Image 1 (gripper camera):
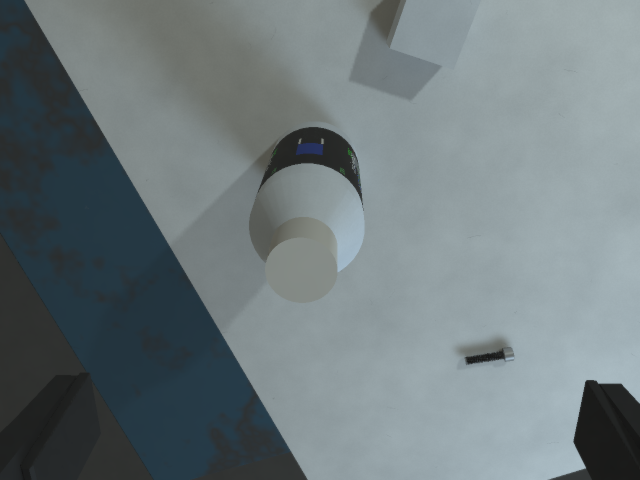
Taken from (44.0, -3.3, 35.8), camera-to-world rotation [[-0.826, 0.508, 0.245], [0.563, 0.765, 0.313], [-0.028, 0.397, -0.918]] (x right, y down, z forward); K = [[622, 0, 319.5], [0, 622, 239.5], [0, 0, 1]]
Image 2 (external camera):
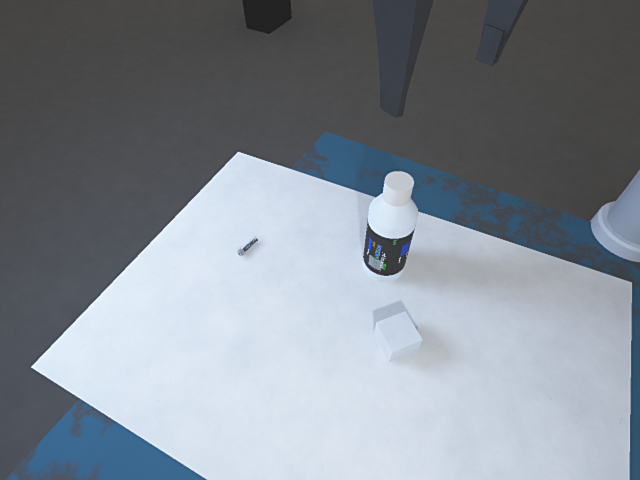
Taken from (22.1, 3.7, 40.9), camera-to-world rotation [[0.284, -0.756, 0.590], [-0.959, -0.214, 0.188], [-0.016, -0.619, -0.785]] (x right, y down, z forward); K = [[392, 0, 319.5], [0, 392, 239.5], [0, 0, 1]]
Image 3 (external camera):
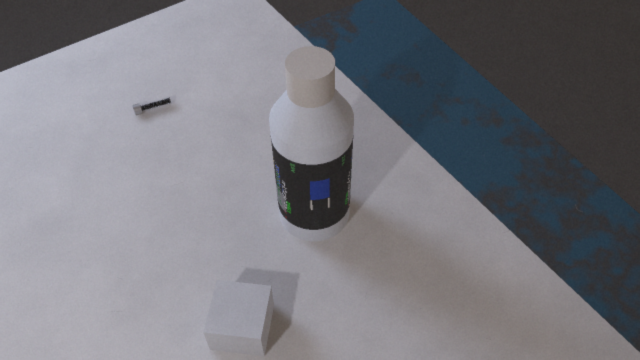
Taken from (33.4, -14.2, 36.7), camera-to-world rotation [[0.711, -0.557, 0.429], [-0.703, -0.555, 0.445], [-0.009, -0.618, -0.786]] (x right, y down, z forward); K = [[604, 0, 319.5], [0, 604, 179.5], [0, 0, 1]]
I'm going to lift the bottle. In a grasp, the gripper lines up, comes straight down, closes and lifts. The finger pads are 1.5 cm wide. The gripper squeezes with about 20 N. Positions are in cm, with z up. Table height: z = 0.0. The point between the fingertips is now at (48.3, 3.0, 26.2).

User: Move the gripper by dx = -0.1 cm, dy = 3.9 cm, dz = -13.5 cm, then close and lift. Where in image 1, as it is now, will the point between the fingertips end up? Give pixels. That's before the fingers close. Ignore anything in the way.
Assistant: (391, 258)

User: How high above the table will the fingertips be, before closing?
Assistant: 12.7 cm

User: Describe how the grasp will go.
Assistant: A finger hits the bottle on the way in.
